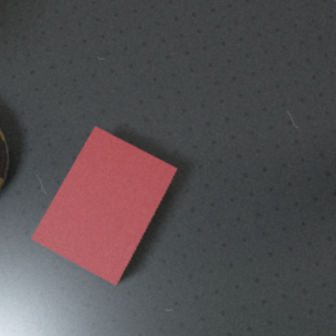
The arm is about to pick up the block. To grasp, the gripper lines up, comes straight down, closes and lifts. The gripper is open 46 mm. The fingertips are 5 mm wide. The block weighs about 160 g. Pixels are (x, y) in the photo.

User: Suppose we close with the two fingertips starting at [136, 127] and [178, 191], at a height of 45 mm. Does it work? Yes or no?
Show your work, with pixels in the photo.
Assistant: Way in: clear.
Between the pads: nothing. They close 3 mm short of it.
Answer: No
